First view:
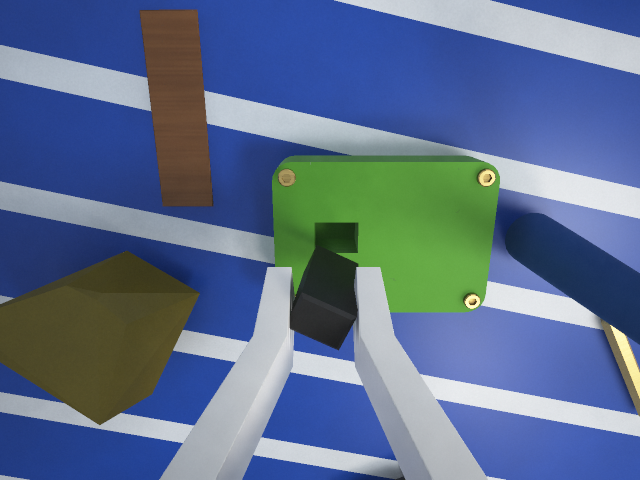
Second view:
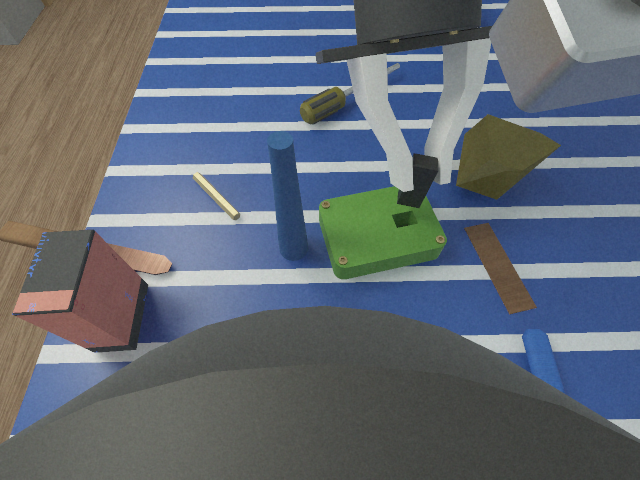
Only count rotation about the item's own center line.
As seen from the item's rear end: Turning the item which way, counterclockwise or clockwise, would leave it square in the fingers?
Counterclockwise

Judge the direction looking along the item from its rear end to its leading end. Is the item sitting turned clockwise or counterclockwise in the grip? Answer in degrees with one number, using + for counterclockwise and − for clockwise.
-24.2

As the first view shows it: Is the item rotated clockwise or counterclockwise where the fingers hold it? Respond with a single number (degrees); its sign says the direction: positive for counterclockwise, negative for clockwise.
-24.2

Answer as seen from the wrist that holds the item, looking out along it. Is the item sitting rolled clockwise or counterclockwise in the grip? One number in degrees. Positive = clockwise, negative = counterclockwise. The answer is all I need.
+24.2
